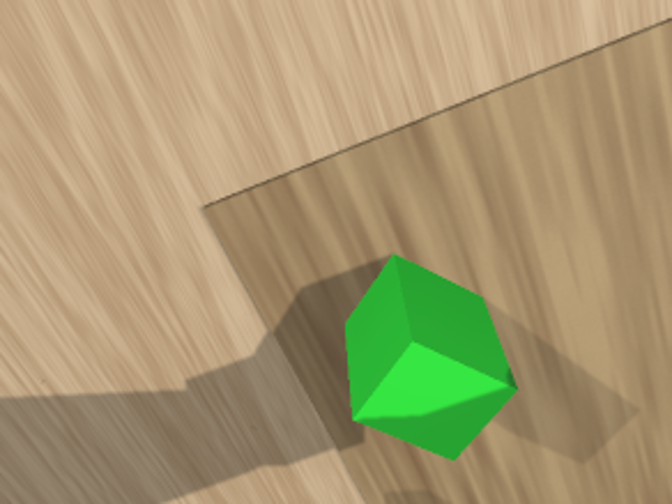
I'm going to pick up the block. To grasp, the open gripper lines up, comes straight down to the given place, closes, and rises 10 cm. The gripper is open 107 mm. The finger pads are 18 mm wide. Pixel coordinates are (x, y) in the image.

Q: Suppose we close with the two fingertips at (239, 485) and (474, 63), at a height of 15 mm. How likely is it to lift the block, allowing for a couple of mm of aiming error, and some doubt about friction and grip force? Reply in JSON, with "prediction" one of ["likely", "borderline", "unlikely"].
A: {"prediction": "borderline"}
